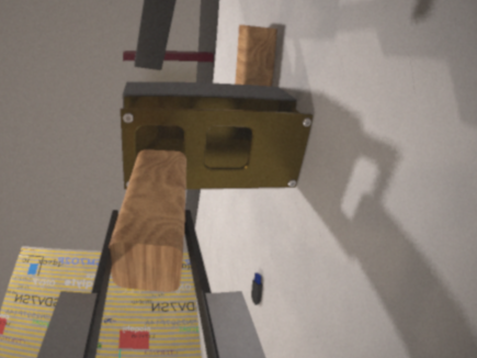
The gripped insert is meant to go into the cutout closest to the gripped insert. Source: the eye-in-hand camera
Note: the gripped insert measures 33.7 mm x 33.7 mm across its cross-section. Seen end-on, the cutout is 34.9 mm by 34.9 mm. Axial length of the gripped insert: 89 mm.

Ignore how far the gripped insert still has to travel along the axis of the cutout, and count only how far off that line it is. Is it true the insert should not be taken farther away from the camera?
Yes
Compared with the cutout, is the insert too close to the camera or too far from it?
Too far
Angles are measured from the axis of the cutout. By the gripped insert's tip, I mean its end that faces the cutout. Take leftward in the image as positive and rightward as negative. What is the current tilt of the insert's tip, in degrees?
-6°
